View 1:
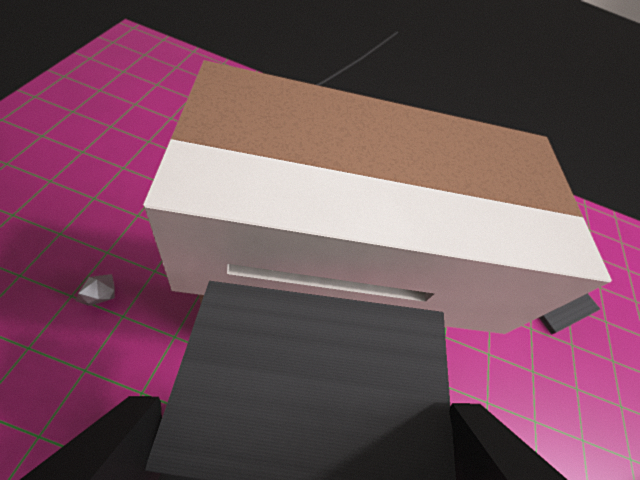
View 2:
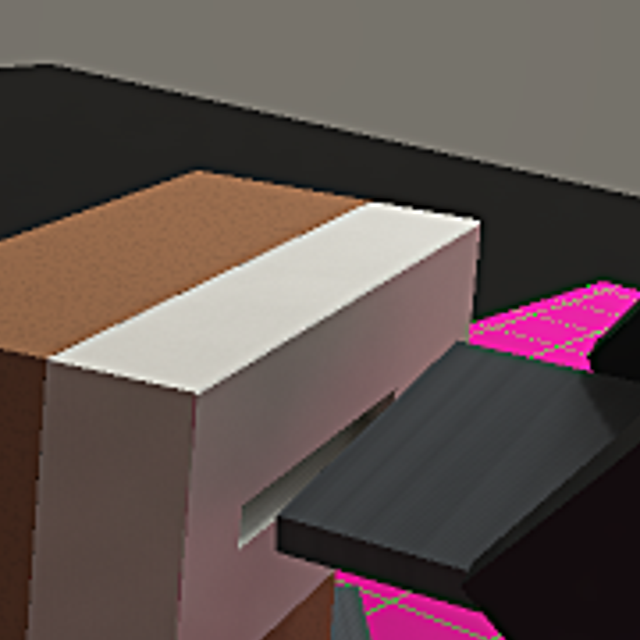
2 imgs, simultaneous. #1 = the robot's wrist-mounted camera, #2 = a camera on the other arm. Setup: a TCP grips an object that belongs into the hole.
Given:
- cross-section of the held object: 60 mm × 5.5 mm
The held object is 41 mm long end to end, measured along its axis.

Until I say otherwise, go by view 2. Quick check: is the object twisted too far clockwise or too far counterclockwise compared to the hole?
counterclockwise
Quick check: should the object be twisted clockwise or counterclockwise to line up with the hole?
clockwise
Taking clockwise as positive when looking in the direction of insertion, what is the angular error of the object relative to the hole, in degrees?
-10°
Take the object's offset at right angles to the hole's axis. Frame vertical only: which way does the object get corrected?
Toward the bottom
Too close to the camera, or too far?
Too close.
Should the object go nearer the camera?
No
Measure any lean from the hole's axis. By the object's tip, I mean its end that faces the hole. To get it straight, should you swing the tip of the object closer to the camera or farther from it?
closer
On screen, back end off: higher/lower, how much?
Lower, 2°
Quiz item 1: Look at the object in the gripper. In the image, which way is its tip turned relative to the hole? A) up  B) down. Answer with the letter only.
A
